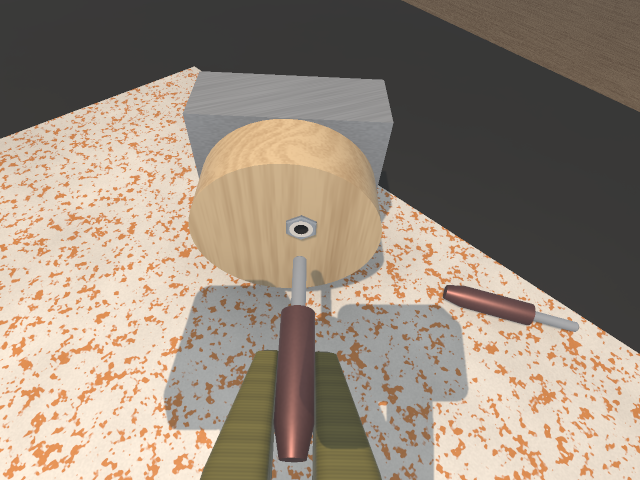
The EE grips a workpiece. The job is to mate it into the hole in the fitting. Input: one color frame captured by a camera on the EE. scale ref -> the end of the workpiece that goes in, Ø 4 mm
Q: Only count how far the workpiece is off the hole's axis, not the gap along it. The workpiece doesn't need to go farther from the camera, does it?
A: No, it doesn't.

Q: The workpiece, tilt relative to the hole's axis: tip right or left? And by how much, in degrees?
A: 0.0°
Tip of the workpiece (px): [299, 258]
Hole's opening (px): [301, 229]
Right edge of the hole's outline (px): [308, 229]
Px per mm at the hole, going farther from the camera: 2.1
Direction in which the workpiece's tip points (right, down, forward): [0.01, -0.78, 0.63]
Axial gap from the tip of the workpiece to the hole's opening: 11 mm
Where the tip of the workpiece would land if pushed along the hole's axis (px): [300, 231]
